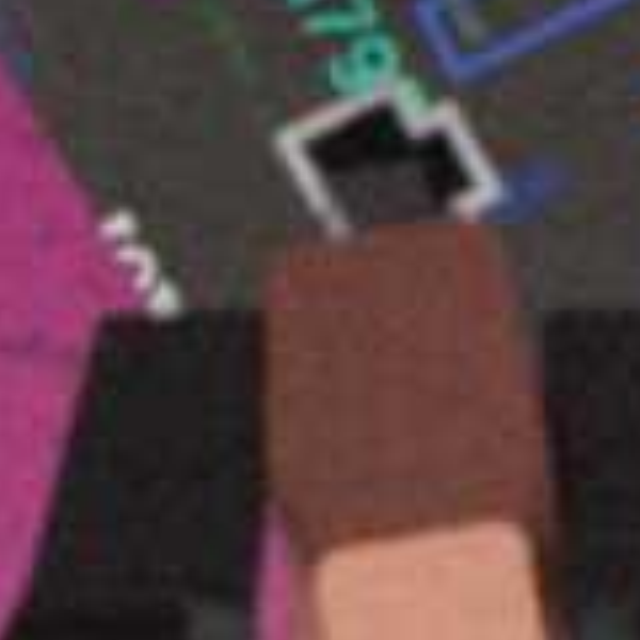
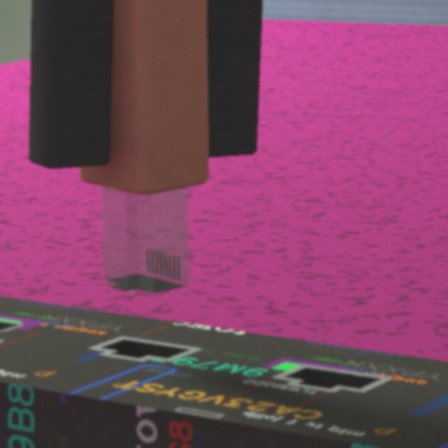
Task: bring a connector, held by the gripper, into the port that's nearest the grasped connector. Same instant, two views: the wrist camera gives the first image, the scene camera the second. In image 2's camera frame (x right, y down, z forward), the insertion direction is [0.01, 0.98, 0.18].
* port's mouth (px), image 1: (386, 193)
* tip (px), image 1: (386, 252)
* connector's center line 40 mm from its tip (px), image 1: (426, 567)
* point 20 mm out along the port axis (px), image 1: (390, 321)
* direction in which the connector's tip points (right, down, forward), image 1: [-0.04, -0.37, 0.93]
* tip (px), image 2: (146, 283)
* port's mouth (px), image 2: (145, 349)
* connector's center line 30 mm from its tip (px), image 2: (141, 79)
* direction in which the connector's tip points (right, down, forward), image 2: [0.04, 0.98, 0.22]
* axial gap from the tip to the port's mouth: 0.98 cm
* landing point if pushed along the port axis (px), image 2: (146, 348)
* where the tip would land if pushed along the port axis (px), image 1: (384, 193)

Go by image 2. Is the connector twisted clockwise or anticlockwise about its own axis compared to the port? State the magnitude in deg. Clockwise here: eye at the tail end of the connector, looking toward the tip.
clockwise, 18 degrees

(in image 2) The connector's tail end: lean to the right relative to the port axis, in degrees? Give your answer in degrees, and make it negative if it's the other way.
-1

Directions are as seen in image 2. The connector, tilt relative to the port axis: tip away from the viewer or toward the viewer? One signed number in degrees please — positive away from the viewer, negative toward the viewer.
2

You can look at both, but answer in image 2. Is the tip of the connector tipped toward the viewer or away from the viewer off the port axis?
away

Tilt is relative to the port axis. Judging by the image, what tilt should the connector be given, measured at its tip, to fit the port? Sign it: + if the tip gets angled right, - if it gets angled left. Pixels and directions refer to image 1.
2°

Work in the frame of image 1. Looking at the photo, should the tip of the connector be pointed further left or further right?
It should be pointed further right.

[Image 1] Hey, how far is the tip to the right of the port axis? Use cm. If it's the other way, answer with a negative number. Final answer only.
-0.01
